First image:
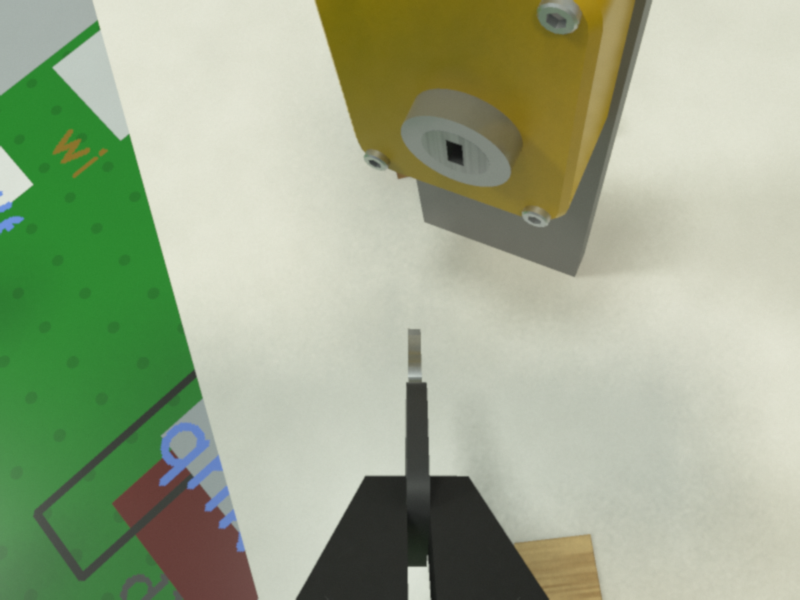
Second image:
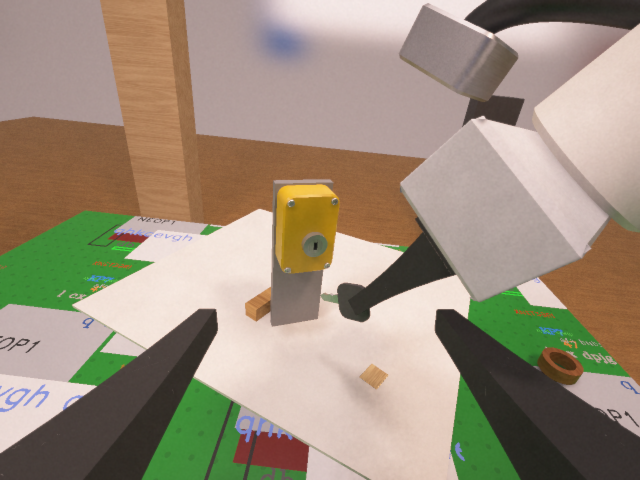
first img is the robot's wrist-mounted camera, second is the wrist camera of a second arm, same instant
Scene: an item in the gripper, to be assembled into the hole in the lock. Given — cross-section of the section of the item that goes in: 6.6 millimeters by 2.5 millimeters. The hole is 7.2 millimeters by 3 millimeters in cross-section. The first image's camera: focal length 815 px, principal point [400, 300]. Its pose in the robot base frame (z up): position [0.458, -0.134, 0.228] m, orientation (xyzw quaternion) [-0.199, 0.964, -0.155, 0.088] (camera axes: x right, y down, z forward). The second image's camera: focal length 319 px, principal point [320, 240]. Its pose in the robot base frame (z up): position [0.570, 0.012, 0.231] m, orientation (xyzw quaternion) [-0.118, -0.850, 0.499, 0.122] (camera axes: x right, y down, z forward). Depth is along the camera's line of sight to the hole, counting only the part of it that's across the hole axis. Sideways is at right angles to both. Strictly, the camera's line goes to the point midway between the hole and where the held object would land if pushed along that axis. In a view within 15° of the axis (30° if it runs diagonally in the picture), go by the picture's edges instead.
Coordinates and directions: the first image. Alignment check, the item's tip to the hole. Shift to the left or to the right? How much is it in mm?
left, 7.1 mm
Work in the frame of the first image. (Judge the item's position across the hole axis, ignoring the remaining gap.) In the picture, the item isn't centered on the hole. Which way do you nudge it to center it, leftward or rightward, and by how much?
Leftward, 7.1 mm
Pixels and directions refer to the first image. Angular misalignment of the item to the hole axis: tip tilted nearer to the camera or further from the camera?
further
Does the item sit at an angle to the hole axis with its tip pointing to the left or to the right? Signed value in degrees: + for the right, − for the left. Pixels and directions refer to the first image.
-19
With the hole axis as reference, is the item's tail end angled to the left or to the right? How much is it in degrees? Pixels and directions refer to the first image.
right, 19°
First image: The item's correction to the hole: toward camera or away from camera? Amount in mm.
Toward camera, 30.3 mm.
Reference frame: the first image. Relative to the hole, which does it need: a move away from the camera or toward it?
toward
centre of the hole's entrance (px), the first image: [455, 153]
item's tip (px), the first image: [414, 332]
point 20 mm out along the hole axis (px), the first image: [407, 253]
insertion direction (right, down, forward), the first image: [0.41, -0.87, 0.26]
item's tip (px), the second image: [321, 295]
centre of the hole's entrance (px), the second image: [315, 246]
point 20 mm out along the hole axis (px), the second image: [323, 259]
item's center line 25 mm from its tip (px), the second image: [345, 300]
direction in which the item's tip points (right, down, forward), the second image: [-0.69, -0.02, 0.72]
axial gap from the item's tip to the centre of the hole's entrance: 24.2 mm
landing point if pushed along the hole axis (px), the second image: [312, 277]
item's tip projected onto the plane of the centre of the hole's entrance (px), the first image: [461, 228]
